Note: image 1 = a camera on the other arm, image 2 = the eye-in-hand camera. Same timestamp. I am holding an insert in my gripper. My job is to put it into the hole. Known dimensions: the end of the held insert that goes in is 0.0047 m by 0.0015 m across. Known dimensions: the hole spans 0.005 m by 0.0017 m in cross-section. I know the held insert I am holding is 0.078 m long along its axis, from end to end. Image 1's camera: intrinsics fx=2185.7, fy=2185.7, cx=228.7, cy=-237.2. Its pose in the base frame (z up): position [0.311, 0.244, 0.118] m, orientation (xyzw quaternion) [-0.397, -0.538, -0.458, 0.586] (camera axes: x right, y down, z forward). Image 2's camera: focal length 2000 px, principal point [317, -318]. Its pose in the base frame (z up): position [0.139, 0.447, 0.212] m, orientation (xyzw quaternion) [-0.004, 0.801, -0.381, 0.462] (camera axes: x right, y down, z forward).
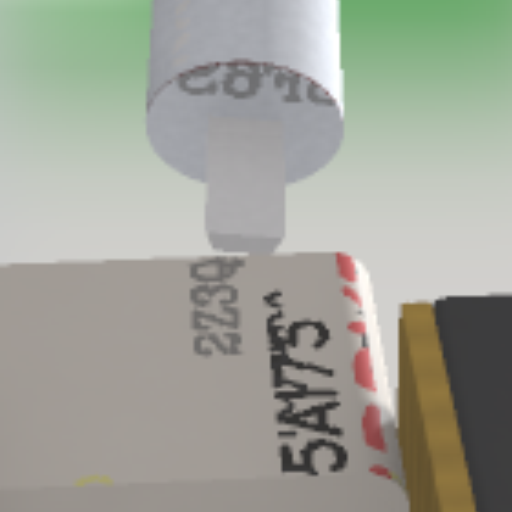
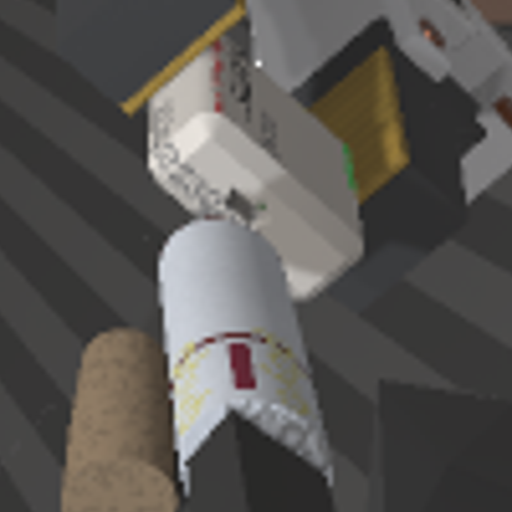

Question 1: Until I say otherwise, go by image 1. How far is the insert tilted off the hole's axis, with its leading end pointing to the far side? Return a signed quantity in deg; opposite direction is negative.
9
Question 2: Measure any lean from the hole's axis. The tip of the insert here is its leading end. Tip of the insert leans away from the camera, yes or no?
Yes
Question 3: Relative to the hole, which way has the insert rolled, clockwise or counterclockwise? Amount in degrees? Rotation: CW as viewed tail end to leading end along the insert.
Counterclockwise, 6 degrees
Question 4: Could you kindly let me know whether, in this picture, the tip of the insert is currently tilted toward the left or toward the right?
The tip is tilted toward the left.
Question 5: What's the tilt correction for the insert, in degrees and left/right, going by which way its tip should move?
4° right
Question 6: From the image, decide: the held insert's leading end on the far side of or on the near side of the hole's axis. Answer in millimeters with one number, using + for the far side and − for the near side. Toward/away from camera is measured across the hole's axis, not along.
0.6
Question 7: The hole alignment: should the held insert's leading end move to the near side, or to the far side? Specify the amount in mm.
Near side, 0.6 mm
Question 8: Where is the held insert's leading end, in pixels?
[244, 244]
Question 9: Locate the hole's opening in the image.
[182, 315]
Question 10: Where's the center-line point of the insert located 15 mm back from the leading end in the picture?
[244, 73]
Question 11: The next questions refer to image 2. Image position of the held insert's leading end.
[214, 228]
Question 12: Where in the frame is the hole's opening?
[243, 209]
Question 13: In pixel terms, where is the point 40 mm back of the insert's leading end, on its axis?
[254, 456]
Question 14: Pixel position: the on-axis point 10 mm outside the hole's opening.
[246, 269]
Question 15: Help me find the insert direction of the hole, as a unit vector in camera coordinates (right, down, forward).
[-0.06, -0.31, 0.95]
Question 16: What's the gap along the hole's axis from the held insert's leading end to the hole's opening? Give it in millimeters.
6.8 mm
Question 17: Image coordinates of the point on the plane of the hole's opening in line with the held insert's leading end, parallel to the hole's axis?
[214, 189]
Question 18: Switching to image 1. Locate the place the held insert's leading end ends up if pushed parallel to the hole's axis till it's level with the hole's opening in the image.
[251, 318]
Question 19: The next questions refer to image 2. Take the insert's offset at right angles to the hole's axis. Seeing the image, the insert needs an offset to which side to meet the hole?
The right
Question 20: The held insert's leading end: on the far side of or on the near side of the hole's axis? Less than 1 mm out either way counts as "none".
Near side
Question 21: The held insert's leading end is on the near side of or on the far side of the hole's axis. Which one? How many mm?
Near side, 2.5 mm
